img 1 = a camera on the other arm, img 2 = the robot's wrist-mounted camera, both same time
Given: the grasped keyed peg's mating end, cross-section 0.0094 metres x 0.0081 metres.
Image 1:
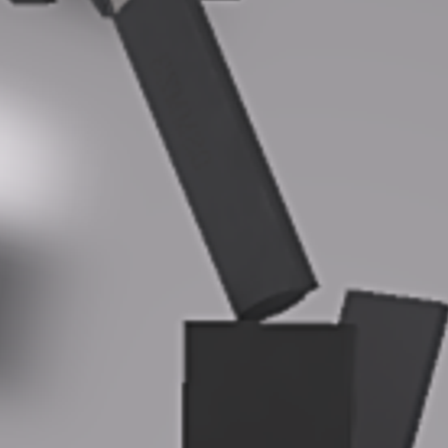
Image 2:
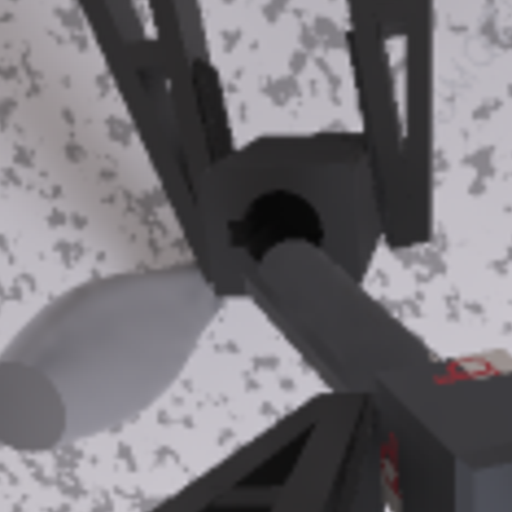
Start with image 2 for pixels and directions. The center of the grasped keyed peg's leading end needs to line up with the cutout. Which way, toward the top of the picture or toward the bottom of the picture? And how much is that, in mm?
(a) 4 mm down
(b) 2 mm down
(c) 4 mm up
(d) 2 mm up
c

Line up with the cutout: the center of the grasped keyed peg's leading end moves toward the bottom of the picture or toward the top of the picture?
up

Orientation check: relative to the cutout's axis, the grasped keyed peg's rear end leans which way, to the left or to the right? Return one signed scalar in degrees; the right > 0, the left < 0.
25

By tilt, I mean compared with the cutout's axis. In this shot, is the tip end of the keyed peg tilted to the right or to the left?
It's tilted to the left.

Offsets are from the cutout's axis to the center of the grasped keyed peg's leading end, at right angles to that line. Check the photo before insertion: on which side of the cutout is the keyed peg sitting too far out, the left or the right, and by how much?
The right, 1 mm

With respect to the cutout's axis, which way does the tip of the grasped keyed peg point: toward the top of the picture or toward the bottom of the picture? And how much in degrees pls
up, 7°

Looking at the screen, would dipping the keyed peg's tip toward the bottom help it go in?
Yes
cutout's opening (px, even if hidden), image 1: [276, 324]
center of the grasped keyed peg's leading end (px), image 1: [272, 307]
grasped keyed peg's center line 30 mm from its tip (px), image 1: [163, 43]
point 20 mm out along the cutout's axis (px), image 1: [280, 110]
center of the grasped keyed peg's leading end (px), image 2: [293, 276]
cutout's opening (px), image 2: [282, 232]
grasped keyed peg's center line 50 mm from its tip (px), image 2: [500, 482]
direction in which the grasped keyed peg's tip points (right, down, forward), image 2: [-0.45, -0.43, 0.78]
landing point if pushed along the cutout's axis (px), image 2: [295, 272]
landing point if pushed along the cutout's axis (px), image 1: [272, 326]
